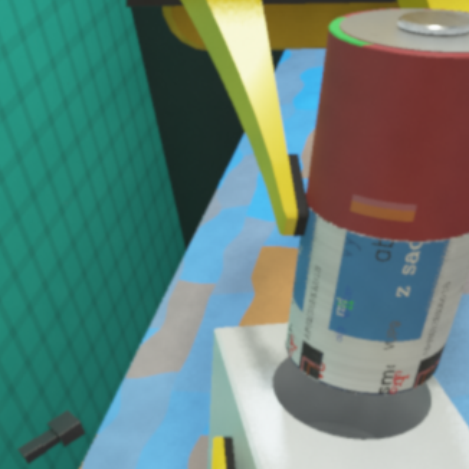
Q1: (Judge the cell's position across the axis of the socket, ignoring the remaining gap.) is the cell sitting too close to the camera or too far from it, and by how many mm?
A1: too far from the camera, 1.3 mm
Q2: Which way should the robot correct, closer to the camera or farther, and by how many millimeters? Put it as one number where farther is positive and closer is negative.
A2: -1.3 mm
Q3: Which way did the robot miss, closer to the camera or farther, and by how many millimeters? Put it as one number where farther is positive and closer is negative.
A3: +1.3 mm
